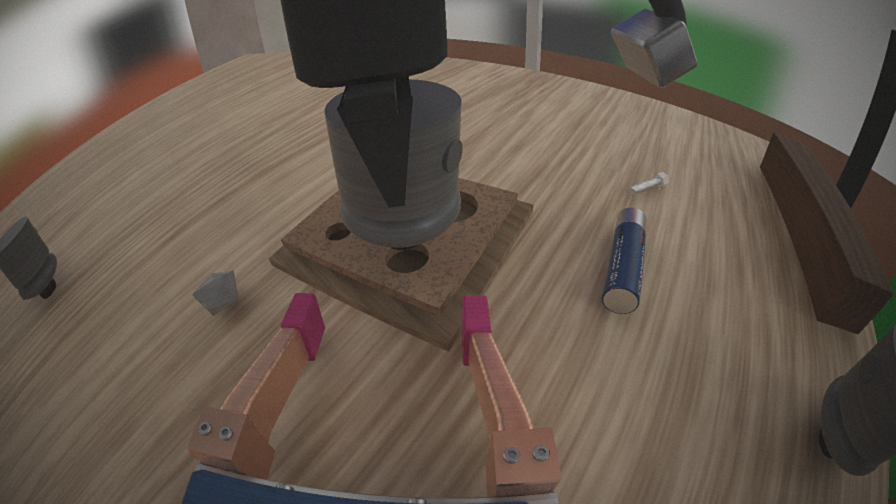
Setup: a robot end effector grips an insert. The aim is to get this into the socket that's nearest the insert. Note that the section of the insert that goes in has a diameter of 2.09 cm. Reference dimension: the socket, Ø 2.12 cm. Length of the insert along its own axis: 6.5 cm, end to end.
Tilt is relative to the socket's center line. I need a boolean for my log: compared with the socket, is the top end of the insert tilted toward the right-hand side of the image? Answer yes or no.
yes
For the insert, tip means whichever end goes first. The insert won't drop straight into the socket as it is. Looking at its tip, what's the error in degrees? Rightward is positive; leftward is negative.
-3°
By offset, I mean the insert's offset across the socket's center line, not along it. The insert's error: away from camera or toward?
Away from the camera.
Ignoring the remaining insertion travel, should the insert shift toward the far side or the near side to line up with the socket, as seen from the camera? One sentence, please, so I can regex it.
It should shift toward the near side.
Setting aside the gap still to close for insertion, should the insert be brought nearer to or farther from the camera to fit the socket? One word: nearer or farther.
nearer
